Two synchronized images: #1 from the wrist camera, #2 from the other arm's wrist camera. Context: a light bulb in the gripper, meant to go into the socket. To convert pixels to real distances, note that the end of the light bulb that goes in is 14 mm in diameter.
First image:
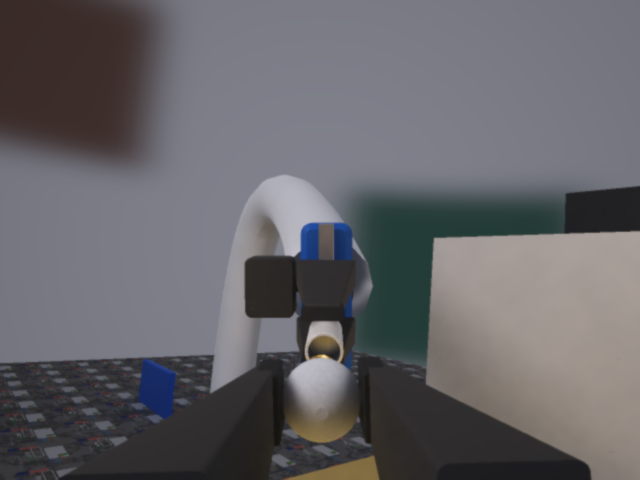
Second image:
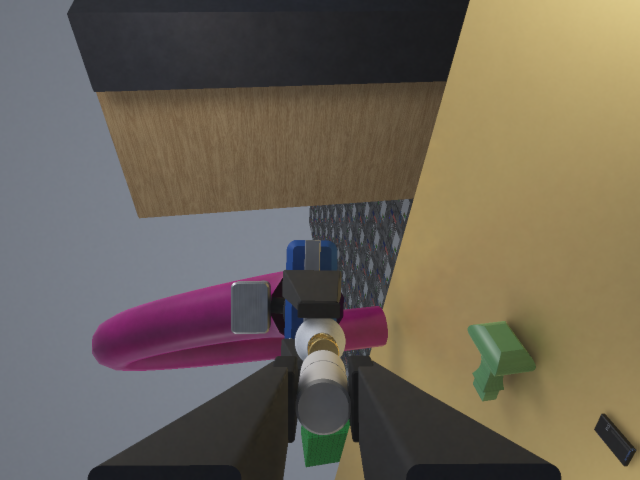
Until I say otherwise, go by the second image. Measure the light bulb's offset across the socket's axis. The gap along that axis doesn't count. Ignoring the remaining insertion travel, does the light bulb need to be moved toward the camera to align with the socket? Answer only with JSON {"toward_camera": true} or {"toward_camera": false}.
{"toward_camera": false}
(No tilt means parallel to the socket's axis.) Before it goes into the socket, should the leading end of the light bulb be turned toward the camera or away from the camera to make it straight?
away
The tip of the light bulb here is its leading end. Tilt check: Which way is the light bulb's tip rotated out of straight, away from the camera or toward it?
The tip is rotated 2° toward the camera.
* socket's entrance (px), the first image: (324, 351)
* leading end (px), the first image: (320, 372)
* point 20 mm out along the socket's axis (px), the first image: (322, 367)
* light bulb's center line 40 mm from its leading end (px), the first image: (321, 411)
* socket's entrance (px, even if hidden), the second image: (323, 372)
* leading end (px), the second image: (324, 354)
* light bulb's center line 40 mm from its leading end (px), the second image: (319, 337)
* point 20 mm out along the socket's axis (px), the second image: (322, 358)
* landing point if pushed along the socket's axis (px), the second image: (324, 370)
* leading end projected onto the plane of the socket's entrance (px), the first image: (322, 353)
